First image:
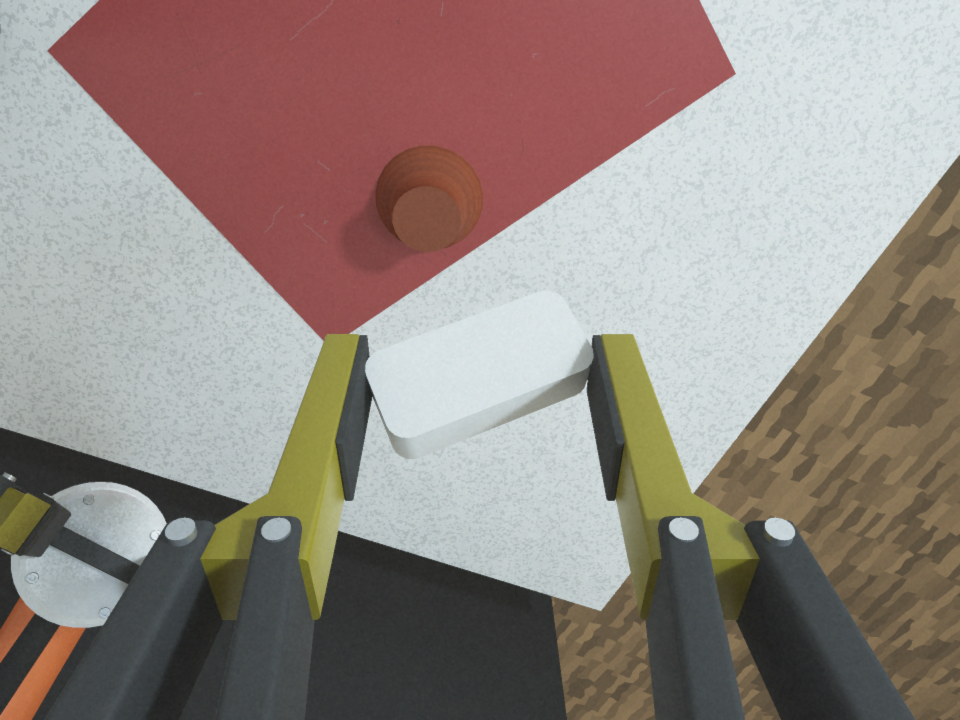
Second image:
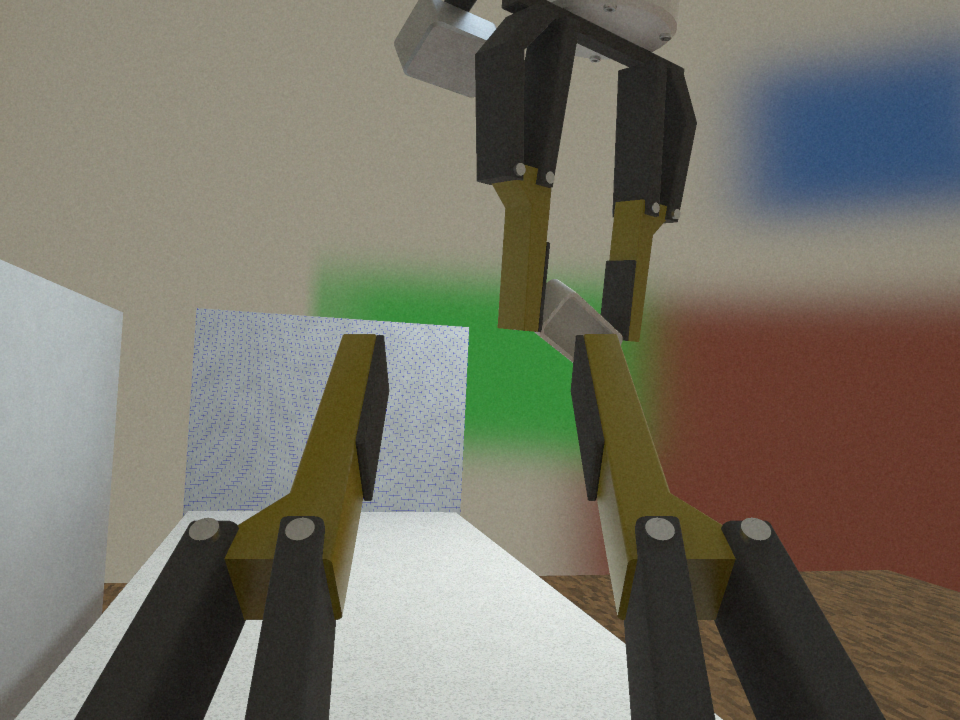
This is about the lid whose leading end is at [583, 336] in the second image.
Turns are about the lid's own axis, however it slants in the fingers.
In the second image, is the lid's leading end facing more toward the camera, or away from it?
toward
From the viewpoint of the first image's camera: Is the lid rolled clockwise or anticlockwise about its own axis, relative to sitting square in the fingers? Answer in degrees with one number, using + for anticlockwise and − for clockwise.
23
